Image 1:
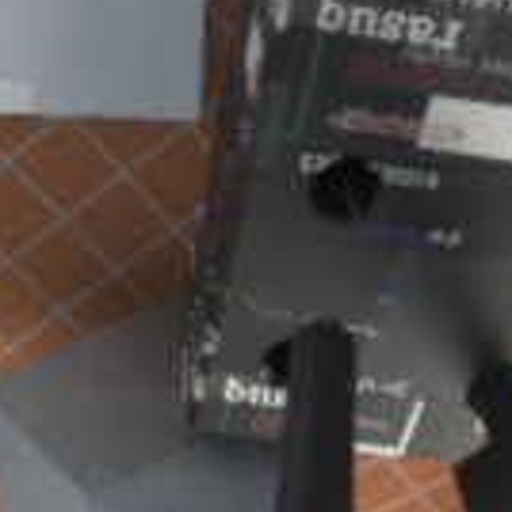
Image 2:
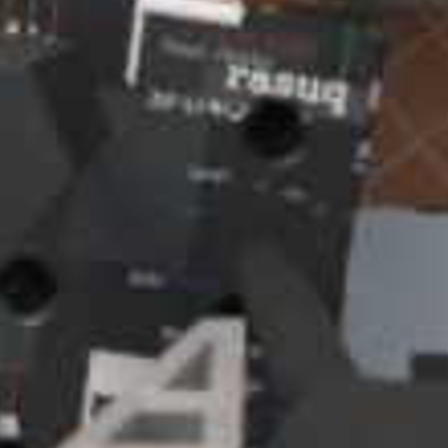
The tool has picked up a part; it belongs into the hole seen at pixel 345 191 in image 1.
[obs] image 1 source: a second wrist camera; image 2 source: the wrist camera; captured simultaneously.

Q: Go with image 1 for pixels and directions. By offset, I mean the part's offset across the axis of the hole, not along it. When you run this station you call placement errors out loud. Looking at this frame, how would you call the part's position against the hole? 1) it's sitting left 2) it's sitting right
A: 1

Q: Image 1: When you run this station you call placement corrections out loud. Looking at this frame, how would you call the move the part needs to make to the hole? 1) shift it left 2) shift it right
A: 2

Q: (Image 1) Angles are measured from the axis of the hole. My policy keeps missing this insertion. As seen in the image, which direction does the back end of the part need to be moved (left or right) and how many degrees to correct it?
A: Right, 8 degrees

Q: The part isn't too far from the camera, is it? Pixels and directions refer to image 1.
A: Yes, it is.

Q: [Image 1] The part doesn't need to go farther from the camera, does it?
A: No, it doesn't.

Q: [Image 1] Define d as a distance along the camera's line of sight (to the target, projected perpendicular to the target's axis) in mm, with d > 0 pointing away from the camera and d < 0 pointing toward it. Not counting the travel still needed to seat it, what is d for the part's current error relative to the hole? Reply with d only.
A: 10
